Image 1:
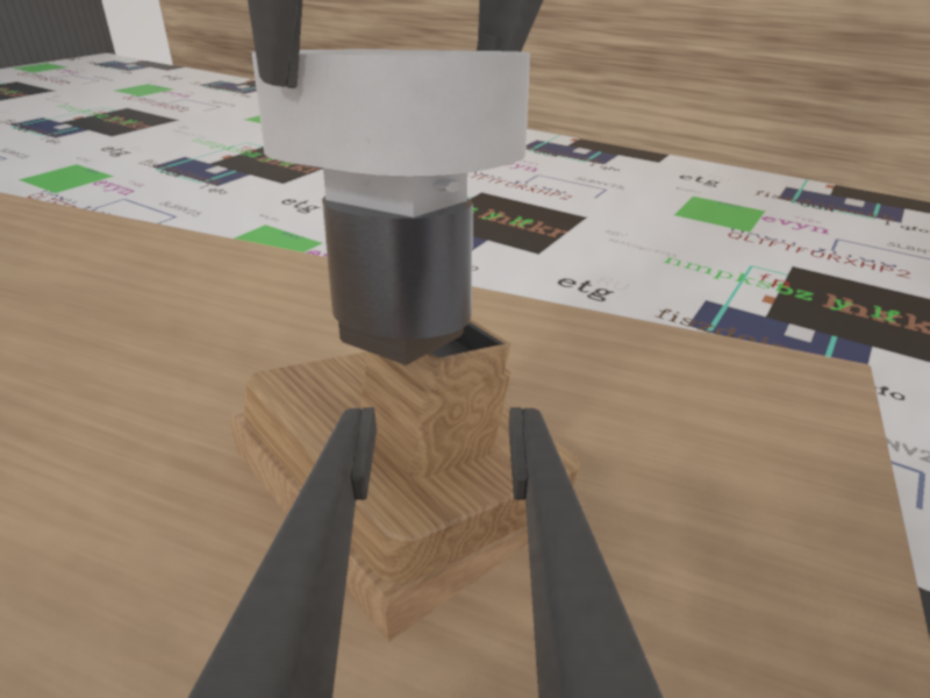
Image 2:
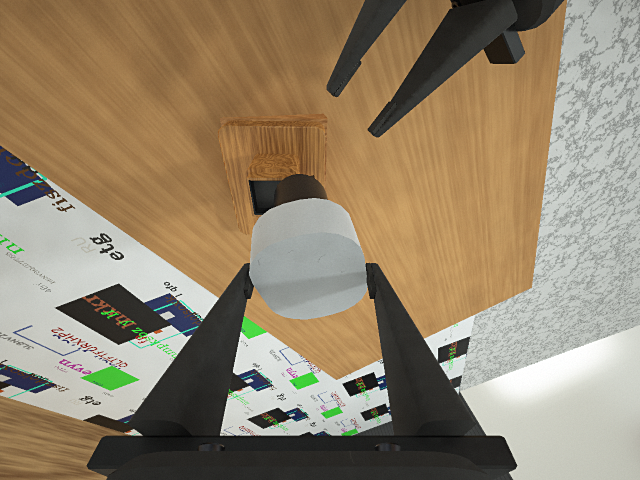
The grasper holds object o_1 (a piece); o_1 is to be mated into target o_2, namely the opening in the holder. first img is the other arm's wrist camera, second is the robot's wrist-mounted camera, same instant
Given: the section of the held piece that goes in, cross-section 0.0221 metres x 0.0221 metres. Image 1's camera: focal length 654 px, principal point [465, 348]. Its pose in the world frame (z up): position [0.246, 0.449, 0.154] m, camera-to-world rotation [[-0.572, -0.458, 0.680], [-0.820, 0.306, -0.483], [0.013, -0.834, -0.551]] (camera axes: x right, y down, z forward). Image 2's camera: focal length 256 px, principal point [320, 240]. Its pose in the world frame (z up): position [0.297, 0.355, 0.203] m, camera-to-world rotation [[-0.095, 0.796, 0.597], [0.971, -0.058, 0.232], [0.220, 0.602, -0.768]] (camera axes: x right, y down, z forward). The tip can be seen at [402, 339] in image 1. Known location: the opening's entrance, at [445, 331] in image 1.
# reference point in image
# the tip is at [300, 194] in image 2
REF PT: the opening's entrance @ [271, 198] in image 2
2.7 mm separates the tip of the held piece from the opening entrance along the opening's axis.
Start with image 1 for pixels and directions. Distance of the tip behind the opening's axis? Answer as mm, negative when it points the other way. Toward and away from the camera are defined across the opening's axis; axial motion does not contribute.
-15.7
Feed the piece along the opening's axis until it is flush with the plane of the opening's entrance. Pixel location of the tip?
[400, 349]
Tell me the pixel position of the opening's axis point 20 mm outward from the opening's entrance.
[457, 264]
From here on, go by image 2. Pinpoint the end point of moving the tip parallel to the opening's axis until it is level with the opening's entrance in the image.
[300, 192]
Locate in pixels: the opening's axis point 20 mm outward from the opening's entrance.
[265, 215]
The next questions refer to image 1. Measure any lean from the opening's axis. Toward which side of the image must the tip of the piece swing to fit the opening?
Left
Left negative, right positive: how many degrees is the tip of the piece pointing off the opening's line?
10°
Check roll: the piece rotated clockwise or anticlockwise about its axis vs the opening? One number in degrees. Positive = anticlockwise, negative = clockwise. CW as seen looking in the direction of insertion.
13
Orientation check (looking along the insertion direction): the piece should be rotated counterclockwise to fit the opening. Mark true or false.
False
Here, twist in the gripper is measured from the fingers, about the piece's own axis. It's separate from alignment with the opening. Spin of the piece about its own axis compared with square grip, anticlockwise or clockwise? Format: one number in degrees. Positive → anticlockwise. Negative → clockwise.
12
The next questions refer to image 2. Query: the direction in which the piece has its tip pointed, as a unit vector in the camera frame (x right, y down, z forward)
[-0.14, -0.70, 0.71]
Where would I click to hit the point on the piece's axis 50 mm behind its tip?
[309, 255]
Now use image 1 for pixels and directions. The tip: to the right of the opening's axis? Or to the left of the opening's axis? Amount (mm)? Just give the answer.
left, 10.8 mm
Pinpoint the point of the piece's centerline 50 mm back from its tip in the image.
[393, 134]
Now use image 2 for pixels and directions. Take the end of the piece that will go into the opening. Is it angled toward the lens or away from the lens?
Toward the lens
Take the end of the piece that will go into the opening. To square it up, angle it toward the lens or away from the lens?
Away from the lens
